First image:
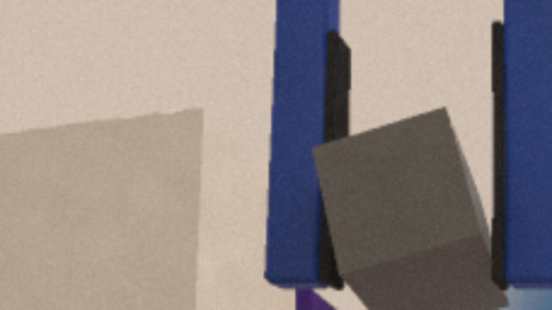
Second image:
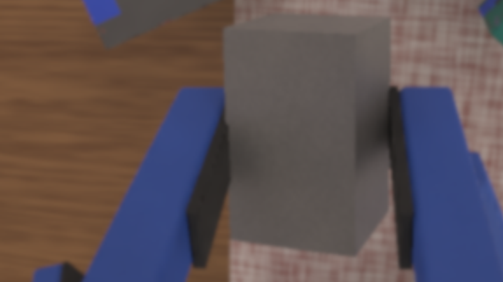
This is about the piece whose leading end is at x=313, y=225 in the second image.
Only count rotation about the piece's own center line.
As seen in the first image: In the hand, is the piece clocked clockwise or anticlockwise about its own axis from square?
Anticlockwise
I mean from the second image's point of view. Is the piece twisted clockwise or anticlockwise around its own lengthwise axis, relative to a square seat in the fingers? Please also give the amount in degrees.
Clockwise, 16°
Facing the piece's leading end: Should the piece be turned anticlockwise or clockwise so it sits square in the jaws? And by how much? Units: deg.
Clockwise, 16°
